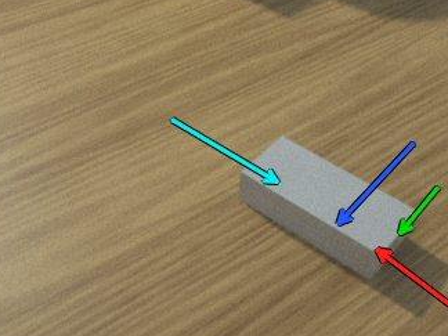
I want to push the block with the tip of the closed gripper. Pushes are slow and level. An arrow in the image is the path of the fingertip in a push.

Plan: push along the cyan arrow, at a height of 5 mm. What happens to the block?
It slides along with almost no turn.
